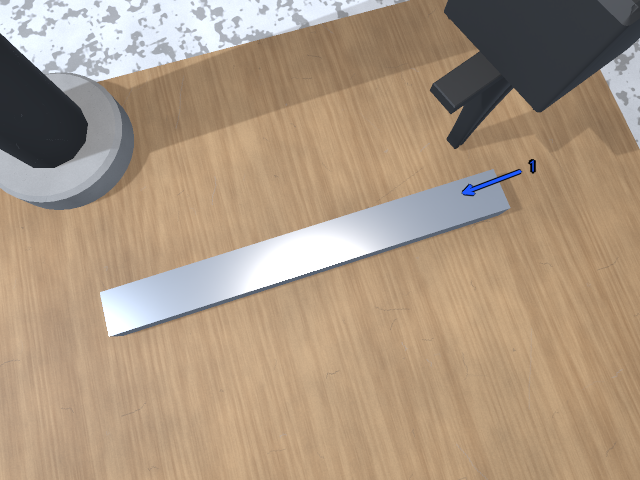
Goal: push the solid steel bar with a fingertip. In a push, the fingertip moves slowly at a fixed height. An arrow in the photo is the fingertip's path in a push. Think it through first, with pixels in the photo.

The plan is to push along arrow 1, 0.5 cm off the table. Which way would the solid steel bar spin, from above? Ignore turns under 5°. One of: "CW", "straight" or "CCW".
Center of mass: [309, 251]
Path: [519, 171] to [464, 192]
Looking along the push, its line passes 0.1 cm right of the center of mass.
That leaves almost no lever to turn it.
Answer: straight
